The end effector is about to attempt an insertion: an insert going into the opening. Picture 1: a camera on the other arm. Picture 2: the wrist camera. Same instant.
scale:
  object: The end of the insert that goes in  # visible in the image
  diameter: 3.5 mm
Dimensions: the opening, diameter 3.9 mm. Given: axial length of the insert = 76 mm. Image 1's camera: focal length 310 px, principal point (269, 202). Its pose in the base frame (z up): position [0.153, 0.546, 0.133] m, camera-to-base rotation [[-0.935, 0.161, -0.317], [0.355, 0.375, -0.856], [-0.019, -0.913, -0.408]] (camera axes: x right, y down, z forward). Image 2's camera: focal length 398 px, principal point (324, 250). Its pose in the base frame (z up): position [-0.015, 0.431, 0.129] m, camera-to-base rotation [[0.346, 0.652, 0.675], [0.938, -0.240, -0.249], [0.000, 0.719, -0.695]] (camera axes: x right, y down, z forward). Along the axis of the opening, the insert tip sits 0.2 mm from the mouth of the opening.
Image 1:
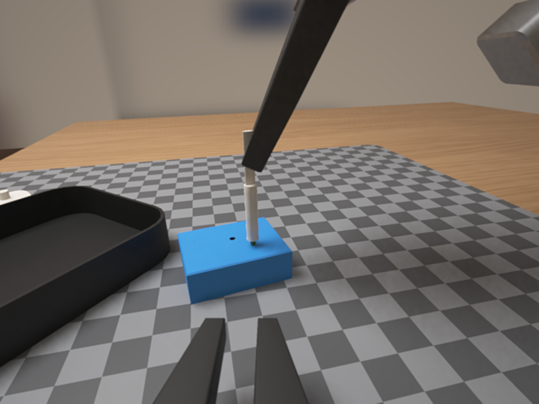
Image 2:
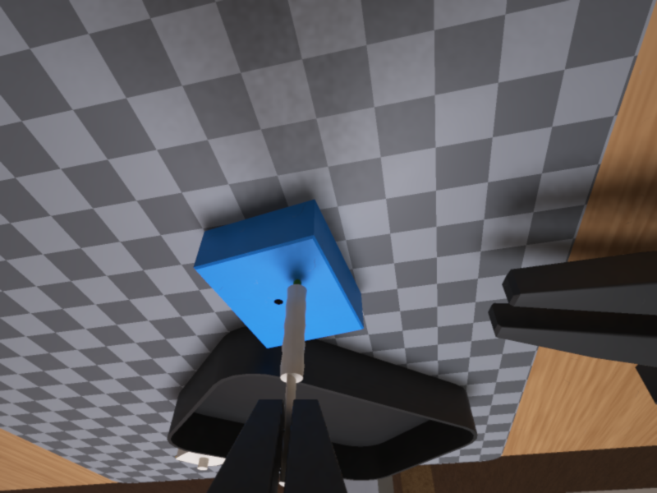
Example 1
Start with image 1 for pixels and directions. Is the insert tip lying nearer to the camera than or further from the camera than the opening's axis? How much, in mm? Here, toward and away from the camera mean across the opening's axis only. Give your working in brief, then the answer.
Image 1: tip at (253, 245), opening at (232, 238)
Image 2: tip at (297, 280), opening at (278, 301)
Let g be the gap along the axis, d the offset away from image 1's camera, and s the offset to the right in image 1
s ≈ 13.8 mm
In image 1 it looks -5.5 mm out along the axis: 0.86 g + 0.51 d - 0.02 s = -5.5
In image 2 it looks 7.0 mm across the axis (right is positive): -0.97 d - 0.24 s = 7.0
Solving: g = 0.2 mm, d = -10.6 mm
Answer: 10.6 mm nearer

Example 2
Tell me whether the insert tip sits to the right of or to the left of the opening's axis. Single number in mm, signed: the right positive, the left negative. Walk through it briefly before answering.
Tip at (253, 245), opening at (232, 238)
Gap along the axis ≈ 0.2 mm
Pushed straight in, it lands at (253, 245)
Its miss has a component of 20.3 px to the right
Scale that way ≈ 1.47 px/mm
Offset = 20.3 / 1.47 = 13.8 mm
Answer: 13.8
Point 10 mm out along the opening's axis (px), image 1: (231, 225)
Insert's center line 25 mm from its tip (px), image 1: (251, 211)
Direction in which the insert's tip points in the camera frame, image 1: [0.02, 0.91, 0.41]
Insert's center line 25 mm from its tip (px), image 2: (294, 332)
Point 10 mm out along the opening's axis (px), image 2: (276, 320)
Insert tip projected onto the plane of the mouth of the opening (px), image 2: (297, 280)

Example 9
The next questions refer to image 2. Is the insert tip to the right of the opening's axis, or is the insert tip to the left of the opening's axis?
Right
